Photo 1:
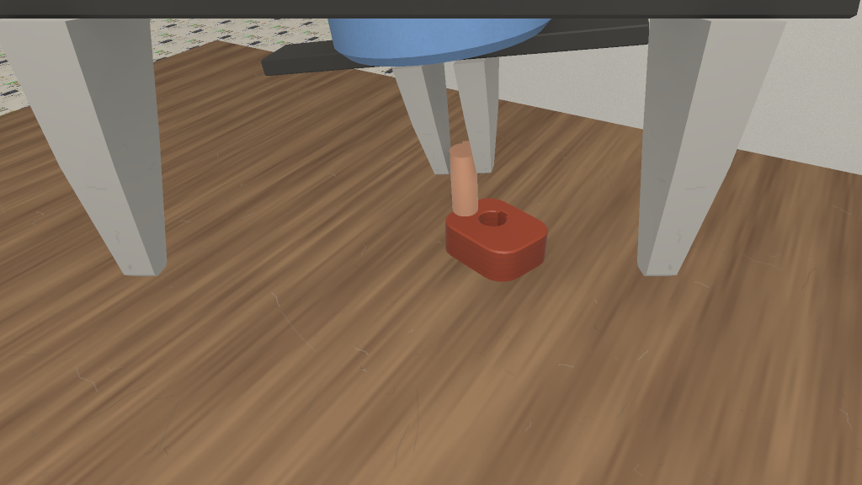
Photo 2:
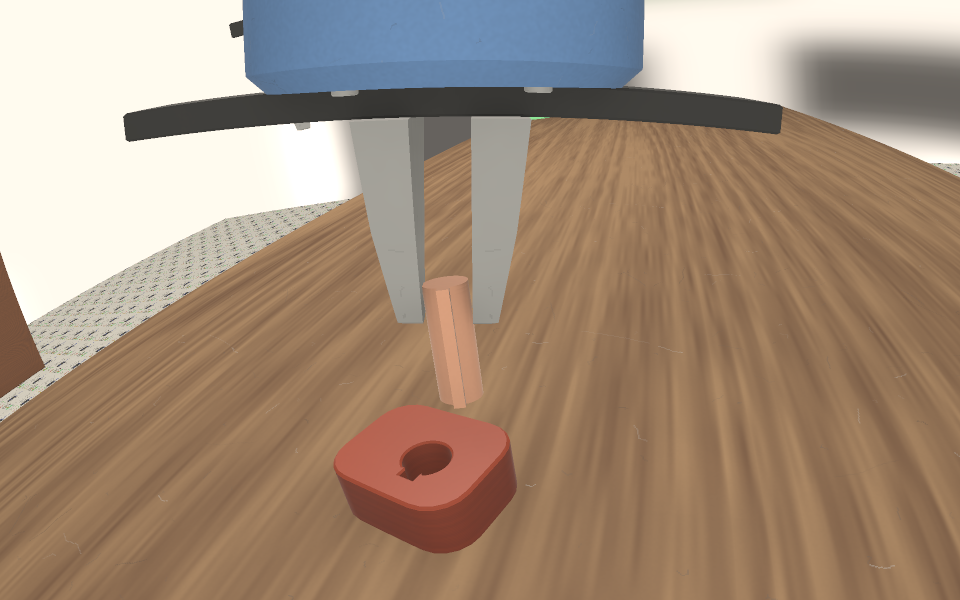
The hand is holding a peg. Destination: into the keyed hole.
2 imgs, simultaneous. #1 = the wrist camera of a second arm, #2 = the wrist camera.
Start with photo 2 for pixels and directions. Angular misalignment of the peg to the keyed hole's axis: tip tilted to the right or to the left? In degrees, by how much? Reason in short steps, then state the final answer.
Tip at [461, 394]
20 mm back along its center line: [449, 312]
If it were straight, that would be at [445, 316]
The difference has a component of 5.3 px to the right
At about 4.65 px/mm, that's 5.3 / 4.65 = 1.1 mm
Its top leans asin(1.1 / 20) = 3° that way, so its tip points to the left
Answer: Left, 3°
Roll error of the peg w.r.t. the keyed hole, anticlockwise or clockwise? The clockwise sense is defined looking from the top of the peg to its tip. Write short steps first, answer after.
Across its tip, its midline runs from [440, 396] to [483, 392]
Matched to the keyed hole, that would run from [444, 391] to [479, 398]
So it's rolled about 34° anticlockwise
Answer: Anticlockwise
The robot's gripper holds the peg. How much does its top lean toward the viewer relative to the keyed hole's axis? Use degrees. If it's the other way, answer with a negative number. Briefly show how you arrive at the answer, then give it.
If it were straight, the peg would be seen about 58° from end-on
It's seen about 64° from end-on
Its top leans 64 - 58 = 6° away from the viewer, so its tip points toward the viewer
Answer: -6
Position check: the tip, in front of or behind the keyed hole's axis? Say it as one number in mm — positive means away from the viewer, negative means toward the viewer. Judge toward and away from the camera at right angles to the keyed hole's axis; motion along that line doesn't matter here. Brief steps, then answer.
Photo 2: tip at [461, 394], keyed hole at [426, 457]
Photo 1: tip at [465, 208], keyed hole at [492, 218]
Let g be the gap along the axis, d the offset away from photo 2's camera, and s the offset to the right in photo 2
s ≈ 11.1 mm
In photo 2 it looks 11.8 mm out along the axis: 0.79 g + 0.61 d - 0.03 s = 11.8
In photo 1 it looks 3.2 mm out along the axis: 0.85 g - 0.52 d - 0.02 s = 3.2
Solving: g = 9.0 mm, d = 8.2 mm
Answer: 8.2
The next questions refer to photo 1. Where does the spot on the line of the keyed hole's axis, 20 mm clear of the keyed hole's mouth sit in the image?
[494, 175]
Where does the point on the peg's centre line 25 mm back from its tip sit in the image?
[462, 154]
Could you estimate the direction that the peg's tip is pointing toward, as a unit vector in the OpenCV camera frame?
[0.06, 0.76, 0.64]
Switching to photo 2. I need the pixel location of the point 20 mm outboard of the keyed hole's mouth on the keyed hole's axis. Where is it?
[406, 382]
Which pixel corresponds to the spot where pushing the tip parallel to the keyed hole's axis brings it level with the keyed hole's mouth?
[468, 426]
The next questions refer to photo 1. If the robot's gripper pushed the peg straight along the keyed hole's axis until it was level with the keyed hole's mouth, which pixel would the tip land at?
[464, 228]
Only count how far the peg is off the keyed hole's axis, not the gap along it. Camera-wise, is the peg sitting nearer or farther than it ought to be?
nearer
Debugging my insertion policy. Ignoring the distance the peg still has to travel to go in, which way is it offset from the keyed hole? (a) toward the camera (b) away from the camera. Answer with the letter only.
a
